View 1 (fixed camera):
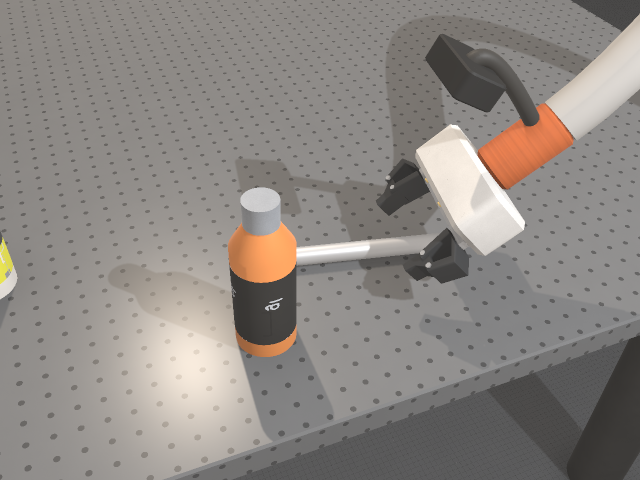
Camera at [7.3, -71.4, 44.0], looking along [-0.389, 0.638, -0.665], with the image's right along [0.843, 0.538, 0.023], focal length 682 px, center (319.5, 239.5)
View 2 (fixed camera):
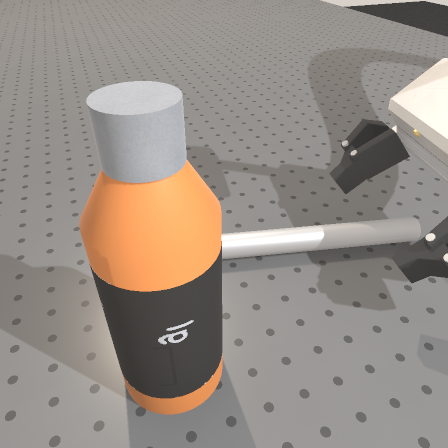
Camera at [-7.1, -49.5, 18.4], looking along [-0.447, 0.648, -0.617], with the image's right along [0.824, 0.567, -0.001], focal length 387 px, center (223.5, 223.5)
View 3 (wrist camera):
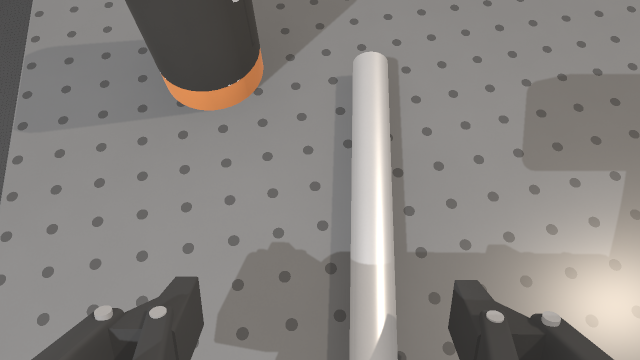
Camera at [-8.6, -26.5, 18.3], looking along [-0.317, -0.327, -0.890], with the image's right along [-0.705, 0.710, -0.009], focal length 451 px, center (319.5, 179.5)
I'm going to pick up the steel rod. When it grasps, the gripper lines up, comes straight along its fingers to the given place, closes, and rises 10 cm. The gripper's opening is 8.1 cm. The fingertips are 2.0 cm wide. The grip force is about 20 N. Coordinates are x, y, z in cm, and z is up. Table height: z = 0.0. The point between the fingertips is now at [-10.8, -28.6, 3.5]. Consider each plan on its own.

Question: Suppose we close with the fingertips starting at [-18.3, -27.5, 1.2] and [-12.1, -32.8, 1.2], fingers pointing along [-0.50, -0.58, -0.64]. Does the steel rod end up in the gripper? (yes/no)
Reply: yes

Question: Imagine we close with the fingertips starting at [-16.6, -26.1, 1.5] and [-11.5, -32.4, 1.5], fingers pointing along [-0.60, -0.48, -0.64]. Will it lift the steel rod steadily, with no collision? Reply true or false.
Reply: true

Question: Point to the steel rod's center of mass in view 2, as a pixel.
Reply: [295, 239]

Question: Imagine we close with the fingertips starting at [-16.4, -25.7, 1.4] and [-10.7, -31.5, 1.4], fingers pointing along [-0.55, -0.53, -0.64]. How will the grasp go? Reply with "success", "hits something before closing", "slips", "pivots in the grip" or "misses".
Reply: success

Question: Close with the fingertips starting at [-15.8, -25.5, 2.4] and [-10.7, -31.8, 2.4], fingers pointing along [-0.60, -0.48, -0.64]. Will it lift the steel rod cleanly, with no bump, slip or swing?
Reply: No

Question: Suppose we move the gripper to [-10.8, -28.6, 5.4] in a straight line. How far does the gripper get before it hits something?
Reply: All the way
